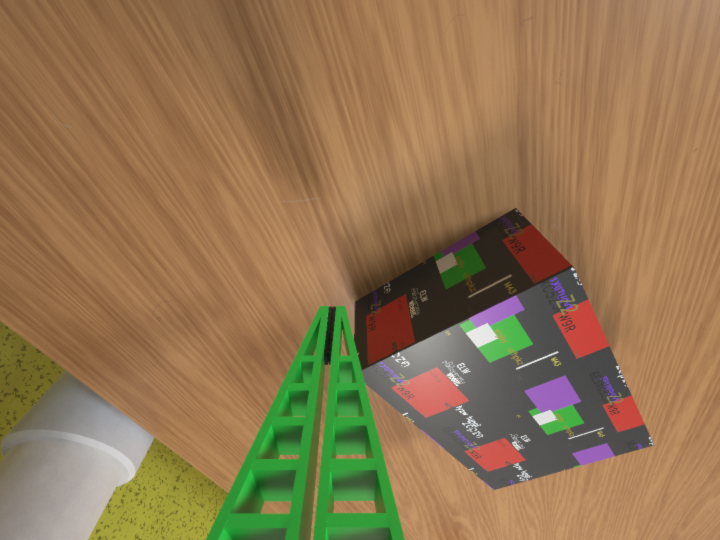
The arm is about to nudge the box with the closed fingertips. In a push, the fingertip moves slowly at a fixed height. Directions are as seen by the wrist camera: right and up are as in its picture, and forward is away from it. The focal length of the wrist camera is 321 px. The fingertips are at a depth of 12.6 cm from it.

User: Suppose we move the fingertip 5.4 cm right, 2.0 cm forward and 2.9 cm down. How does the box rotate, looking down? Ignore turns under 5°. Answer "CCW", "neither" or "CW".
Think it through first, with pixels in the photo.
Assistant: The push goes from (332, 311) to (454, 368).
In the photo, it goes mostly right.
The center of mass is at (502, 372). Projected to the push's height, it's at (514, 399).
The push's line passes through the center of mass.
Pushing right, through the center of mass, slides it with almost no turn.
Answer: neither

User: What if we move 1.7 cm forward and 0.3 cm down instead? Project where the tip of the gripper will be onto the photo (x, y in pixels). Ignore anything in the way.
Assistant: (336, 313)

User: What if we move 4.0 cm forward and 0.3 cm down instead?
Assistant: (339, 306)

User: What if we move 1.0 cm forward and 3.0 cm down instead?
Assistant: (334, 379)

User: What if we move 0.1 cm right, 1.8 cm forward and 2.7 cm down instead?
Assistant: (338, 366)
